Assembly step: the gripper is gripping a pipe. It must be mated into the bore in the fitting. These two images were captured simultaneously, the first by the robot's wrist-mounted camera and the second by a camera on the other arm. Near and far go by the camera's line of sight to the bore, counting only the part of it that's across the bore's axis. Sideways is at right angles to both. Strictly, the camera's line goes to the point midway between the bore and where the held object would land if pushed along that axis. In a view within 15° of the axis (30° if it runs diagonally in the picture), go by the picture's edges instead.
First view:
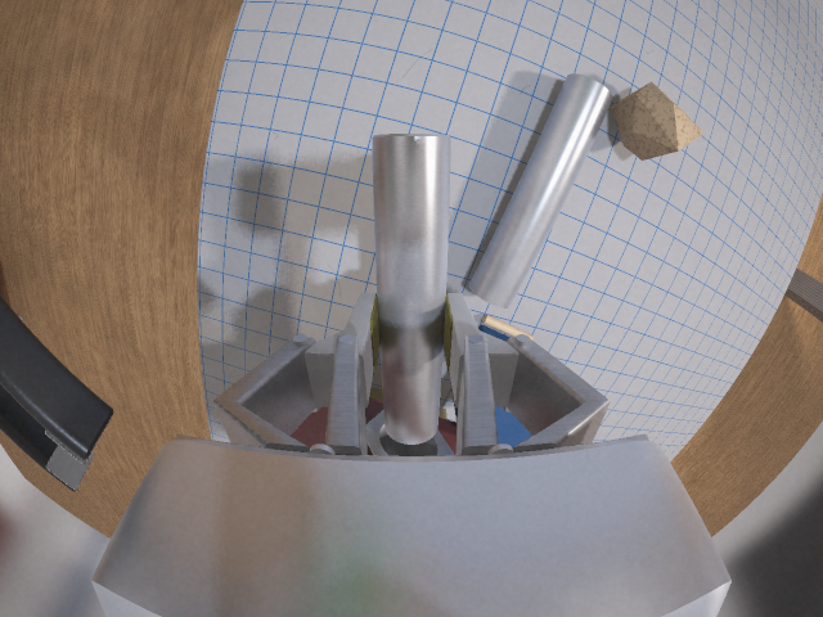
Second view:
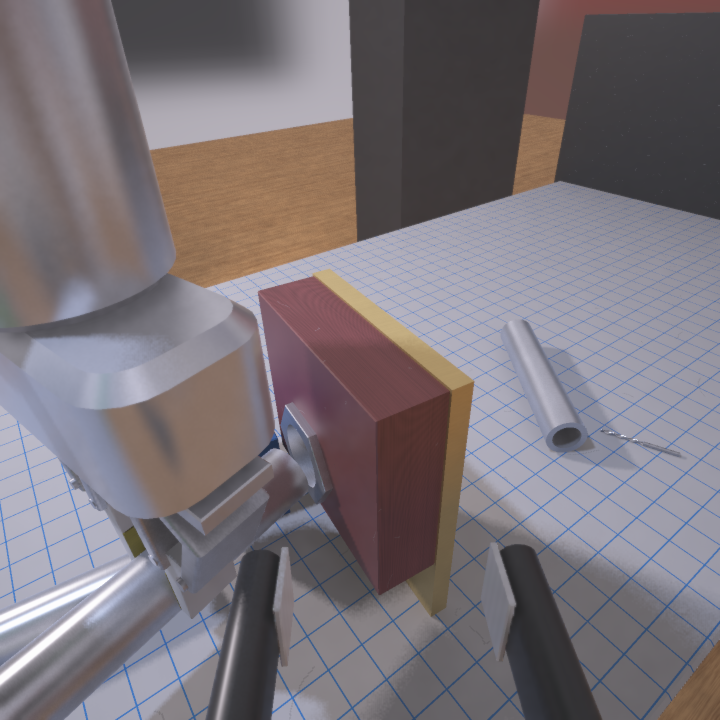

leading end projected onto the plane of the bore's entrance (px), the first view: (405, 434)
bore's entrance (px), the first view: (409, 442)
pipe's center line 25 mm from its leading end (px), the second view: (249, 505)
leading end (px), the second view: (287, 471)

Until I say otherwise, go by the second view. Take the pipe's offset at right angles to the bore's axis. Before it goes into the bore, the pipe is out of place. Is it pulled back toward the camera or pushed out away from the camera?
Pushed out

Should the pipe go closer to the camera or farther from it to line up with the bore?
Closer
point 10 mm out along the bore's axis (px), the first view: (416, 430)

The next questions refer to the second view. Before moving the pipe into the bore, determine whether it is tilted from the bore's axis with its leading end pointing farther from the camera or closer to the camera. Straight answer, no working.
farther

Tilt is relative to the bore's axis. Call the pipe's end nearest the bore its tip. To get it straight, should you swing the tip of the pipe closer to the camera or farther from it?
closer

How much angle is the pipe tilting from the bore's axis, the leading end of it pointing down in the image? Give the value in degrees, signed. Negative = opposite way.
-16

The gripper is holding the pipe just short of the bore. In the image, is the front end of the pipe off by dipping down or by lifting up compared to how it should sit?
up
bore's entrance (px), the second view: (300, 455)
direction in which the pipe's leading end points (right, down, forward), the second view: [0.61, -0.47, 0.63]
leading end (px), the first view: (411, 424)
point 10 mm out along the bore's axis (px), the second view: (281, 463)
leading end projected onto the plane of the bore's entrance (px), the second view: (303, 465)
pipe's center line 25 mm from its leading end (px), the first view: (411, 388)

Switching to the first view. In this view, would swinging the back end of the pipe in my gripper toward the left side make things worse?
Yes

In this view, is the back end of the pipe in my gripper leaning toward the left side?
Yes
